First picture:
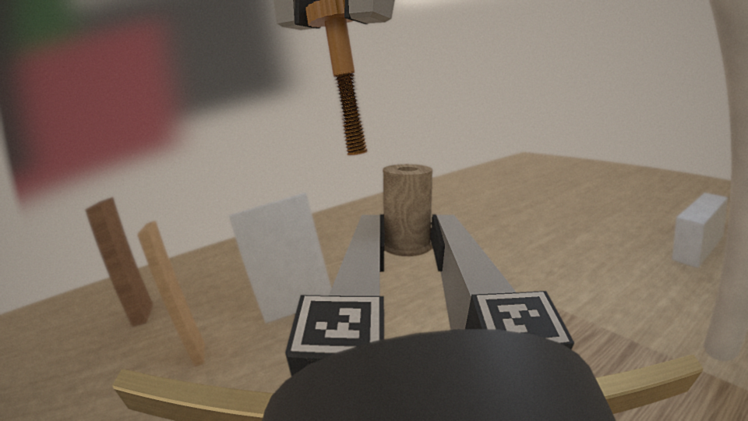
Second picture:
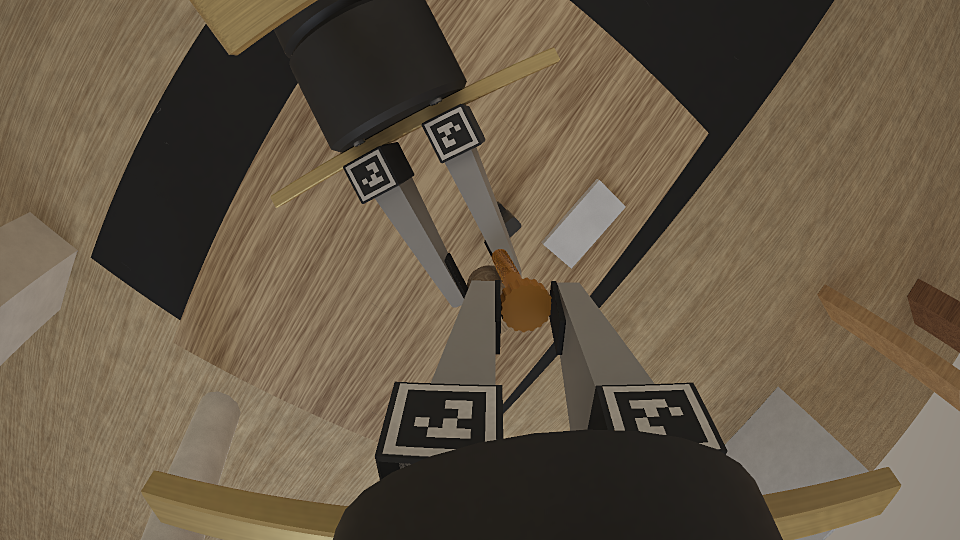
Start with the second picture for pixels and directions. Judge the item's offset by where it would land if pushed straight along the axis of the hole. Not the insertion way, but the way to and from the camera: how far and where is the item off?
30.1 mm too close to the camera
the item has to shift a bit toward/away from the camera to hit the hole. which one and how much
away, 30.1 mm
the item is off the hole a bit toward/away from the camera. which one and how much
toward, 30.1 mm
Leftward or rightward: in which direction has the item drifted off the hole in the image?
Rightward
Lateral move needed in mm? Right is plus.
-5.0 mm
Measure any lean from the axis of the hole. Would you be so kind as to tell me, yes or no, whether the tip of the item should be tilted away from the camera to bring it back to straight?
No
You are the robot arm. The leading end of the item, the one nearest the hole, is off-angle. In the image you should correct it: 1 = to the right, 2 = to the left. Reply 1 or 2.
1
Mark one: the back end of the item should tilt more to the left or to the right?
left
